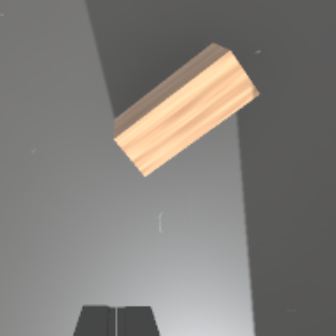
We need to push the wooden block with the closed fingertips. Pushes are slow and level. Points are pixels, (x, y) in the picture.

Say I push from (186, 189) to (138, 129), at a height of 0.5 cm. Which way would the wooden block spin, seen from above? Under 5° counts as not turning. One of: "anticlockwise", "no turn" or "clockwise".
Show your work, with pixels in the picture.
In the picture, it goes mostly up.
The center of mass is at (179, 107). Projected to the push's height, it's at (176, 102).
The push's line passes left of the center of mass.
Pushing up, left of the center of mass, turns it clockwise.
Answer: clockwise
